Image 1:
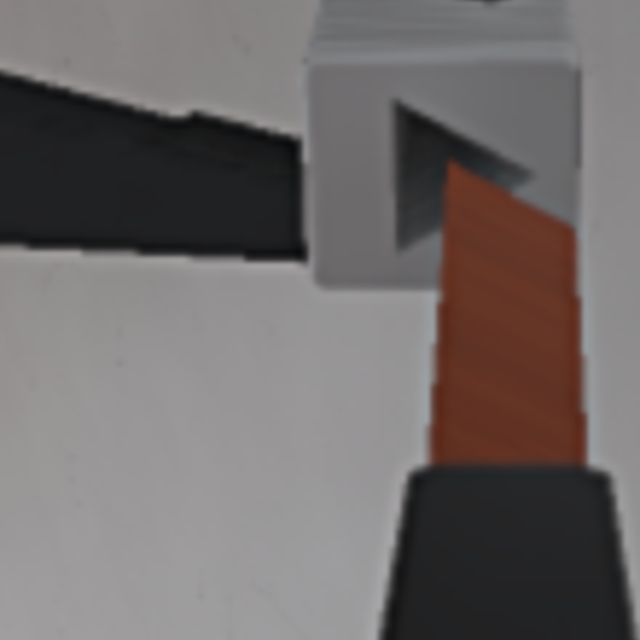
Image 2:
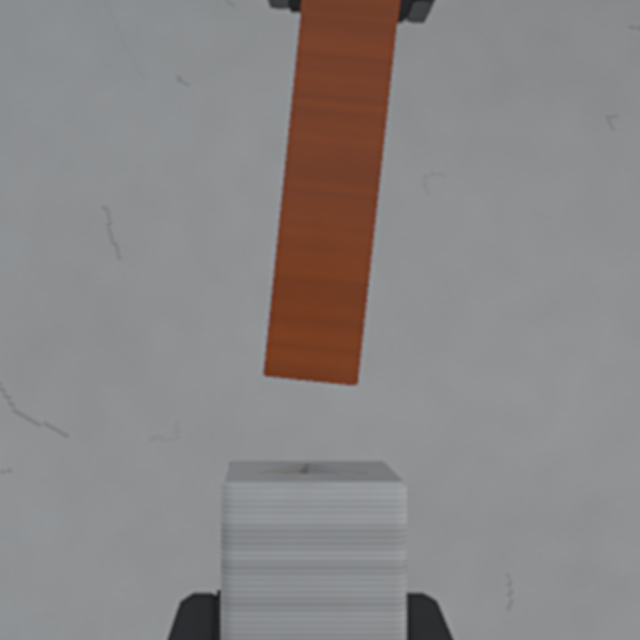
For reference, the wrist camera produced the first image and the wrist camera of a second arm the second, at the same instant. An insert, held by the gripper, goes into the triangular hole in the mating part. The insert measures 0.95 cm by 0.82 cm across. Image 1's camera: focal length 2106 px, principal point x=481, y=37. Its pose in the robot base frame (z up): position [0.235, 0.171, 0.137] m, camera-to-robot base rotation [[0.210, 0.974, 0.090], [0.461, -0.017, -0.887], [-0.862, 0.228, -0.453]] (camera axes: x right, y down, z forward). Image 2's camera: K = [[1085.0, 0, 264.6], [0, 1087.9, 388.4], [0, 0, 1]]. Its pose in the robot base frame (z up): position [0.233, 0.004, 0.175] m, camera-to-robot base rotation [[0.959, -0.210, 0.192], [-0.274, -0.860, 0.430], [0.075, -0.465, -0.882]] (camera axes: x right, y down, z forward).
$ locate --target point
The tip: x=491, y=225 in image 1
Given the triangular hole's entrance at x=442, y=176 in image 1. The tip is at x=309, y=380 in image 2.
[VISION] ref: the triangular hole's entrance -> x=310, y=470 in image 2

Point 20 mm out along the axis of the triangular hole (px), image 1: x=436, y=298
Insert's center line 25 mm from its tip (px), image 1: x=484, y=449
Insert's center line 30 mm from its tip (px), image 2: x=341, y=82
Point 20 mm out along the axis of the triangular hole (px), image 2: x=310, y=267
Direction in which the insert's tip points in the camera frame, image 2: [-0.10, 0.99, 0.06]
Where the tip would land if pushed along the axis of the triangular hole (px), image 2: x=309, y=466
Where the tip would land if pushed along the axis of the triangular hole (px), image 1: x=490, y=176

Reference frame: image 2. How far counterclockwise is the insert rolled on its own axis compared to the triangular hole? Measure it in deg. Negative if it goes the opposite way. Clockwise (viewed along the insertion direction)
-1

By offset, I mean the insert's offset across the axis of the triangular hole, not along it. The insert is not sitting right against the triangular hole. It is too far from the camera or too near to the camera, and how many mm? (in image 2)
Too far from the camera, by 3.3 mm.

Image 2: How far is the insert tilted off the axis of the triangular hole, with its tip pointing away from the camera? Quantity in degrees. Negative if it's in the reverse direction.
1

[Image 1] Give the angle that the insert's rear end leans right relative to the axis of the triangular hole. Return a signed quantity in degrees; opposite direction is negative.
-1
